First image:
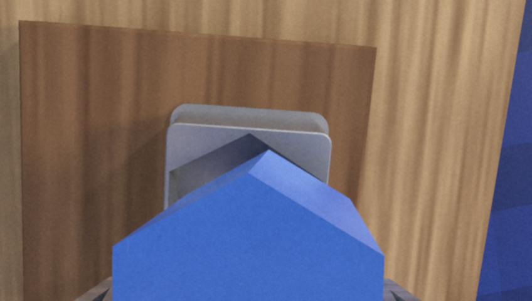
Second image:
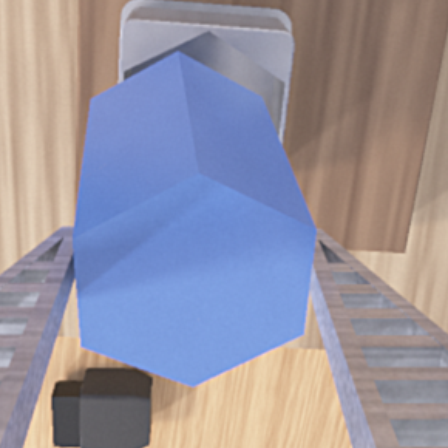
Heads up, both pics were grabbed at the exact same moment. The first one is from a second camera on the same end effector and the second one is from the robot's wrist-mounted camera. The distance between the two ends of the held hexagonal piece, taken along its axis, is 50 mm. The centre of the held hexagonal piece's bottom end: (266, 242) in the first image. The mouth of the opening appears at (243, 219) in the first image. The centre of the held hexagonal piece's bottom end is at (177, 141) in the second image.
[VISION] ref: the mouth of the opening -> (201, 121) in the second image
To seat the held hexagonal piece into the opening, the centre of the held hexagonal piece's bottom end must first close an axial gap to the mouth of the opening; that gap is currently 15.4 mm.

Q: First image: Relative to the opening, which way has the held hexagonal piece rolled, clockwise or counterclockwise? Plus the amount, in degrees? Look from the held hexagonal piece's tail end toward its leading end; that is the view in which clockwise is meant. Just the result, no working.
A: Counterclockwise, 3 degrees
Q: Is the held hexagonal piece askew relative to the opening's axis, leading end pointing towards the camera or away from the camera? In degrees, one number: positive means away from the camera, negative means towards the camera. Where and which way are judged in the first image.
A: +8
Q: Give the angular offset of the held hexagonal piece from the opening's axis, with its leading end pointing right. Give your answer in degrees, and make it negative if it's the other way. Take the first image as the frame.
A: +5
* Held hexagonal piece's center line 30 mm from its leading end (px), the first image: (256, 283)
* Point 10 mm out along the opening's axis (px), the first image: (243, 233)
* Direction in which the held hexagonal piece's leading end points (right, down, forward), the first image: [0.06, -0.06, 1.00]
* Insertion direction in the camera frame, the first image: [-0.02, -0.21, 0.98]
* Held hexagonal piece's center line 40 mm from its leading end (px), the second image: (191, 252)
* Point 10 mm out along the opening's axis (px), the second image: (202, 134)
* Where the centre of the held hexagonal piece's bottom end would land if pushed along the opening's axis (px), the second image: (179, 120)
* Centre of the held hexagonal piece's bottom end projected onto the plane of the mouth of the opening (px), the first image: (265, 219)
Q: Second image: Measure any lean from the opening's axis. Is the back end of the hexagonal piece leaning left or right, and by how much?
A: Right, 5°
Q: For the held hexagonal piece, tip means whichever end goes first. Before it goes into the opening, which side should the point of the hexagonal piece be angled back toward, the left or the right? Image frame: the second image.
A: It should be angled back toward the right.
